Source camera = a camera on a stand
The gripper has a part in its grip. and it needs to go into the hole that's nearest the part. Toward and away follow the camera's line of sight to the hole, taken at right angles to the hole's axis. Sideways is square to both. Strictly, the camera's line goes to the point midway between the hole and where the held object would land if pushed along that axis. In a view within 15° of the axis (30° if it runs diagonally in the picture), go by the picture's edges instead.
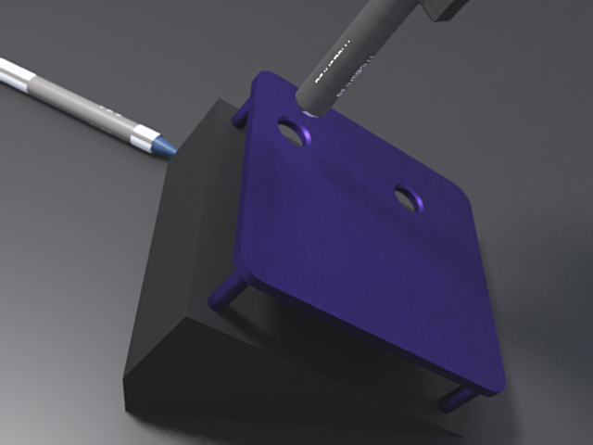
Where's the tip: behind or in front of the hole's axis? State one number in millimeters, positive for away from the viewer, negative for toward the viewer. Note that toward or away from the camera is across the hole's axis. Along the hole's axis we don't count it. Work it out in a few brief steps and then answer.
Tip at (307,107), hole at (294,131)
Gap along the axis ≈ 12.4 mm
Pushed straight in, it lands at (281,135)
Its miss has a component of 11.7 px toward the viewer
Scale that way ≈ 1.78 px/mm
Offset = 11.7 / 1.78 = 6.6 mm
Final answer: -6.6
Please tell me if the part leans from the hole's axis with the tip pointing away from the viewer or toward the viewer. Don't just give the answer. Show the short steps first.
If it were straight, the part would be seen about 61° from end-on
It's seen about 63° from end-on
Its back end leans 63 - 61 = 2° away from the viewer, so its tip points toward the viewer
Final answer: Toward
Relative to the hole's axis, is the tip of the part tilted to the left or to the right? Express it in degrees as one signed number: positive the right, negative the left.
3
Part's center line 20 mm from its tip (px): (349,55)
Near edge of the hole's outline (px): (288,138)
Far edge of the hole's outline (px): (300,124)
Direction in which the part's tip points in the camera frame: [-0.56, 0.61, 0.56]
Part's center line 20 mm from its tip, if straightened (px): (351,58)
